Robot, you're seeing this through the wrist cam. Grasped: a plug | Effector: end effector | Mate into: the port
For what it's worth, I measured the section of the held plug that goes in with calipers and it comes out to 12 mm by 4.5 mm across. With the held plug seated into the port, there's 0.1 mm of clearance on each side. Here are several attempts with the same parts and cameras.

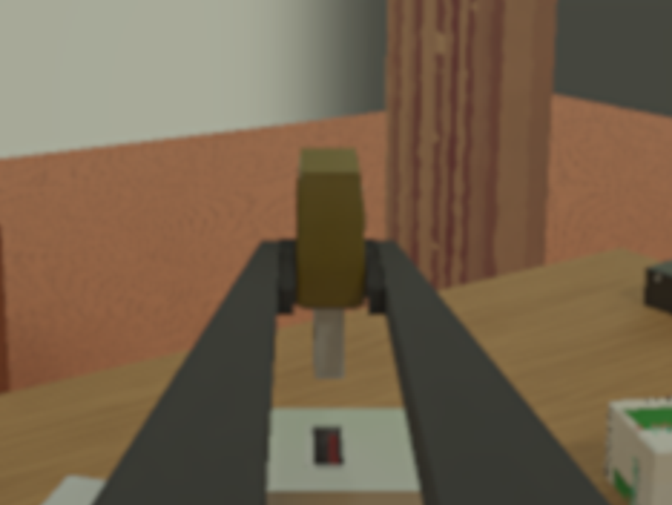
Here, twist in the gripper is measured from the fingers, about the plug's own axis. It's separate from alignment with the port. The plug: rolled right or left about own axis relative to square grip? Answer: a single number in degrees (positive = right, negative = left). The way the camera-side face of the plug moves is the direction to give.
0.0

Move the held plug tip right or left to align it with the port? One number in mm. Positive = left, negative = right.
0

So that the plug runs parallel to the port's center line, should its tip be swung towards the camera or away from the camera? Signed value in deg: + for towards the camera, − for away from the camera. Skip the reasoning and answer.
0.0
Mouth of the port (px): (327, 445)

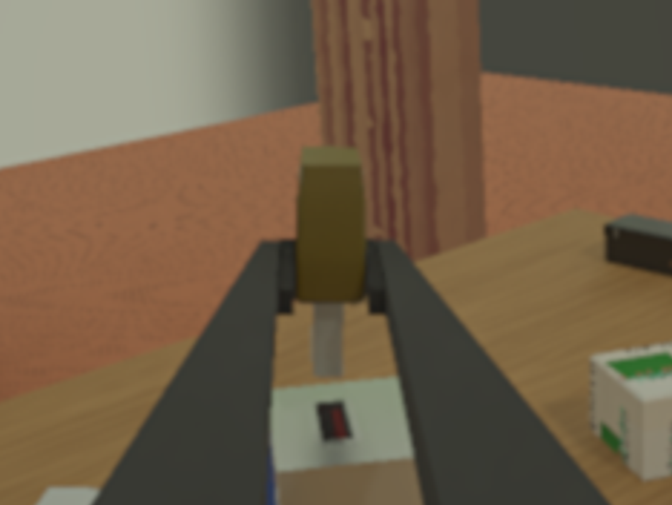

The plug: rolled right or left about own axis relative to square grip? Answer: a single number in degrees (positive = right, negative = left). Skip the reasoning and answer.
-0.1

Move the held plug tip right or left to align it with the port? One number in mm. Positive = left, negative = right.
0

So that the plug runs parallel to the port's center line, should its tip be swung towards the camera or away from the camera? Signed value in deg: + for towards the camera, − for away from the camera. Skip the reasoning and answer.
-3.5
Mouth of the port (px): (333, 420)

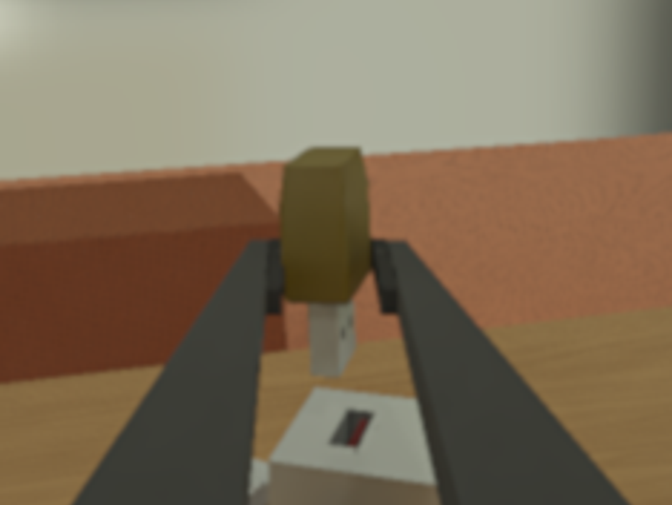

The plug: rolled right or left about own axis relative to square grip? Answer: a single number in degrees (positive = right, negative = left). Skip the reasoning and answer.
-14.8

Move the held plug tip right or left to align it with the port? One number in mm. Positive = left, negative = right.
-3

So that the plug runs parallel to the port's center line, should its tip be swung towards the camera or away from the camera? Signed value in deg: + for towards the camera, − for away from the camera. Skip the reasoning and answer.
-2.3
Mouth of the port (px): (352, 428)

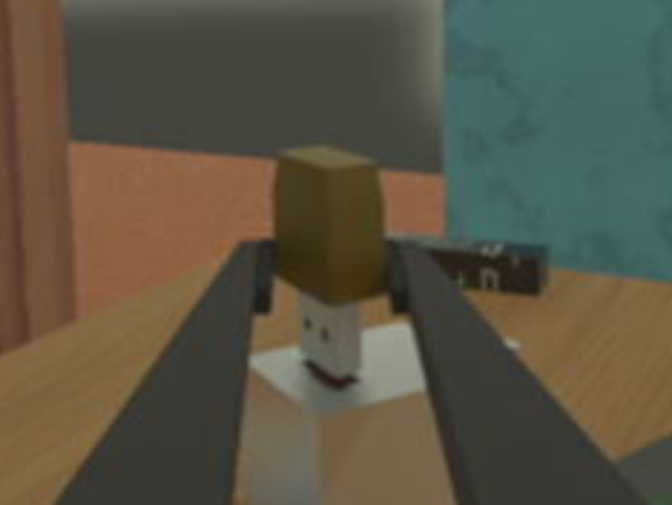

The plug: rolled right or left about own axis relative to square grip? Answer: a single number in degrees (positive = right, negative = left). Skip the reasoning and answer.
28.7

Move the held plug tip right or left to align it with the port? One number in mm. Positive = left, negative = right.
0

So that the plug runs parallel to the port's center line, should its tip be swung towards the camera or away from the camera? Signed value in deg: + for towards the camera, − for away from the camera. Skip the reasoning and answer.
0.0
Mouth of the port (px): (330, 371)

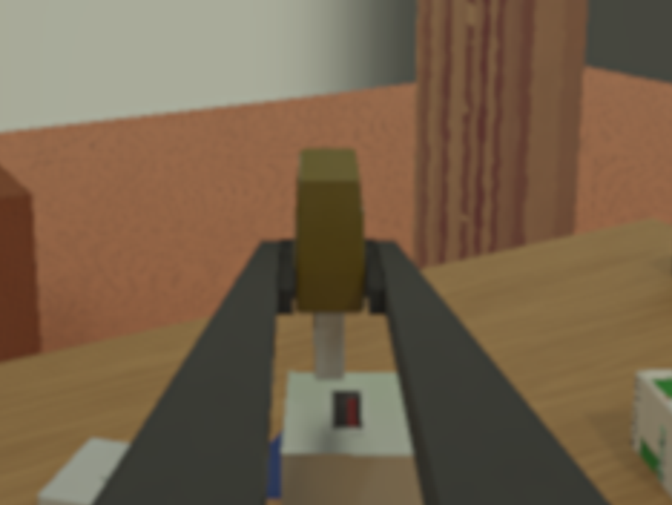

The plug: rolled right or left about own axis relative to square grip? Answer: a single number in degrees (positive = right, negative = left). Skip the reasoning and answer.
-0.1

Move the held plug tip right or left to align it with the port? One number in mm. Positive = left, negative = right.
-3

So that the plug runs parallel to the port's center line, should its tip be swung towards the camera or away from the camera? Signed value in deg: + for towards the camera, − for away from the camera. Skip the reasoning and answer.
2.3
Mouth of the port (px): (346, 409)

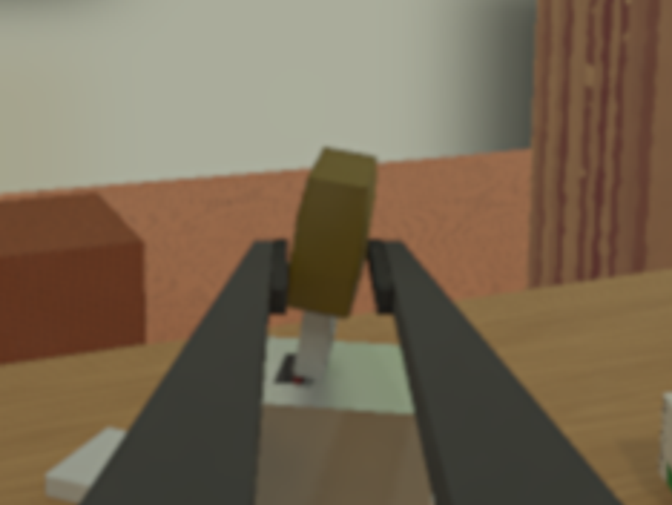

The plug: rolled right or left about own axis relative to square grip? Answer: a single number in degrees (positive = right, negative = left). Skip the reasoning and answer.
-9.9

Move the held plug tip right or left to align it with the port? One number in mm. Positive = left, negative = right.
3

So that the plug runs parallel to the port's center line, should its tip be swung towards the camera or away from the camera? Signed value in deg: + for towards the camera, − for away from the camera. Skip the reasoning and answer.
6.8
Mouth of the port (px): (294, 368)

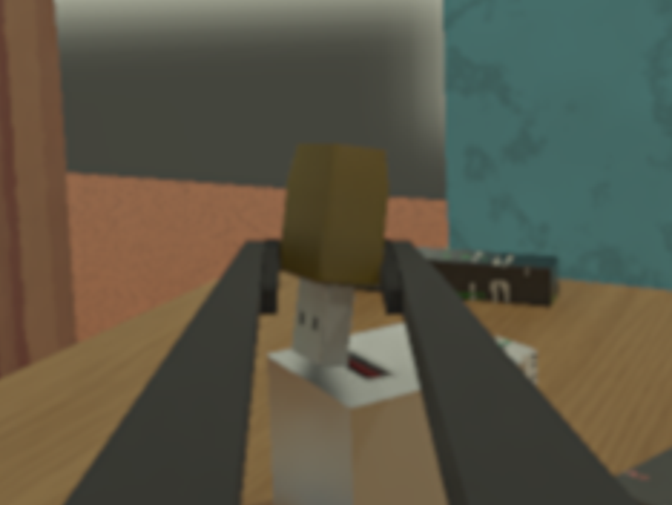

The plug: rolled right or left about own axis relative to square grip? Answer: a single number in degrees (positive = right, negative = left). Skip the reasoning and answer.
21.2

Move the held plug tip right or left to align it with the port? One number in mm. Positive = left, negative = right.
-6

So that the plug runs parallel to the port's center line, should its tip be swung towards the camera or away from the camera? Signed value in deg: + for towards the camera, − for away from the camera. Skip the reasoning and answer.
-11.4
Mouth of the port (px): (358, 365)

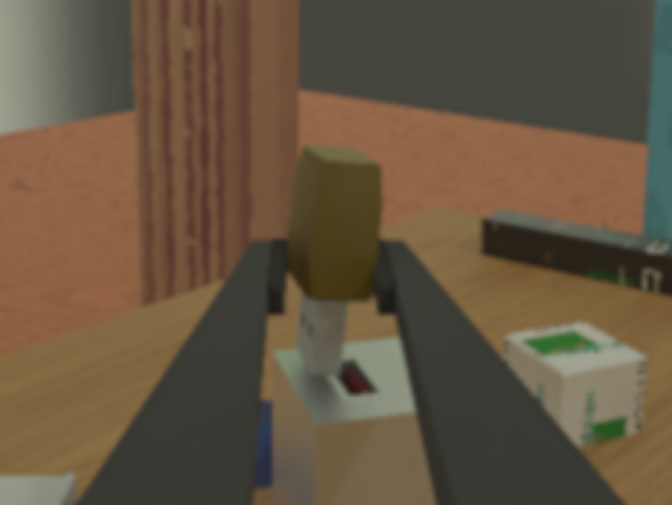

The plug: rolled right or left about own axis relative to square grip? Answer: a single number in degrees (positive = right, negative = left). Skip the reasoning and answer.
12.1

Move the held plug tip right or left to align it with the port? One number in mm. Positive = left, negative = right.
-5

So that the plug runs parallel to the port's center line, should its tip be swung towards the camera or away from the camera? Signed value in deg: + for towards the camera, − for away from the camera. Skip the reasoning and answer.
-5.6
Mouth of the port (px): (351, 377)
